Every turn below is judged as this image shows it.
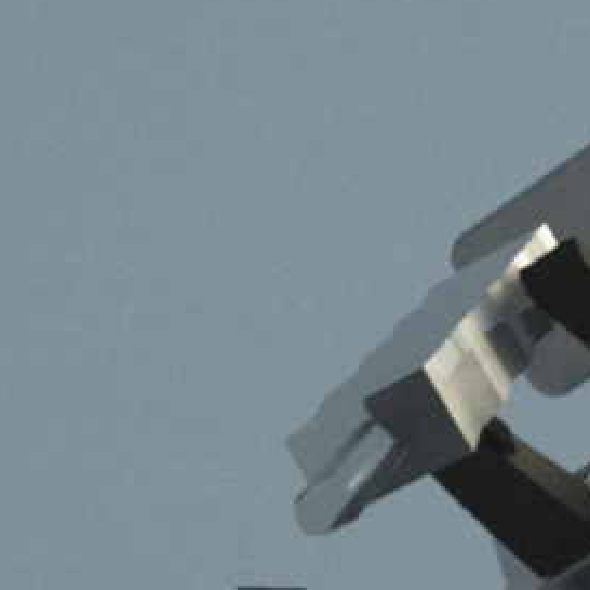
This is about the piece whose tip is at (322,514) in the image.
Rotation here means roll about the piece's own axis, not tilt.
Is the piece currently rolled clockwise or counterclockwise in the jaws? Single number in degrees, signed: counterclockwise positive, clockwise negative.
-6
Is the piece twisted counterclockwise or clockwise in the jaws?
clockwise
